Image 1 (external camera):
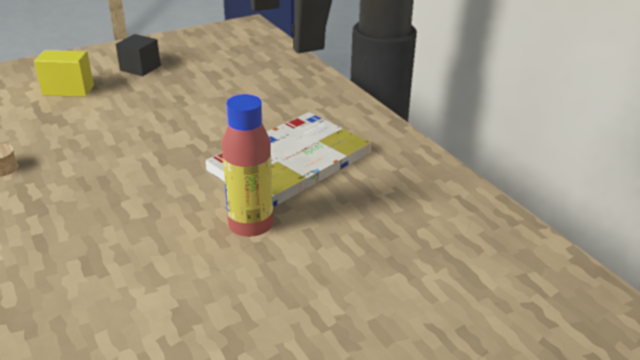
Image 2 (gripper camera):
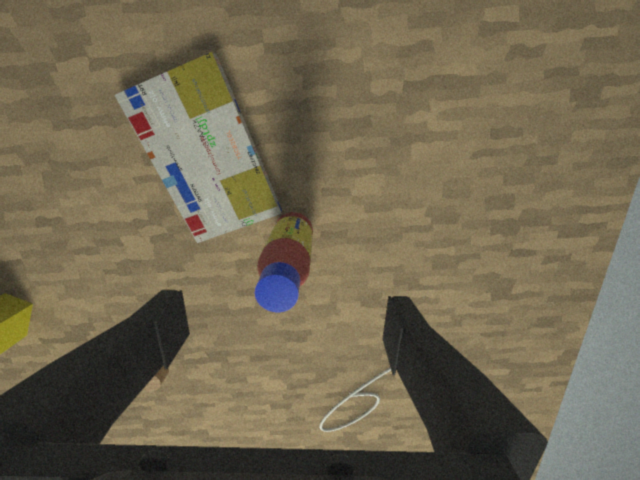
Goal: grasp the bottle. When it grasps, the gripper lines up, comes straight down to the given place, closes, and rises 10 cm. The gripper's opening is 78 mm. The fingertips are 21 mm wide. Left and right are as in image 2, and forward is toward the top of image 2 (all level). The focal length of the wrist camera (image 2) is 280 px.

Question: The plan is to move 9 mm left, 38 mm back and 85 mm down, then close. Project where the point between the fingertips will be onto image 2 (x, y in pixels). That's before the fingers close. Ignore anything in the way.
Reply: (290, 286)

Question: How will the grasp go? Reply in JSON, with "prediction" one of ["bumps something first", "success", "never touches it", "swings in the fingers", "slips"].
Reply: {"prediction": "success"}

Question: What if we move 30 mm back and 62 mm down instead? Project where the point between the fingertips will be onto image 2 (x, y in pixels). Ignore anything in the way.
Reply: (299, 294)
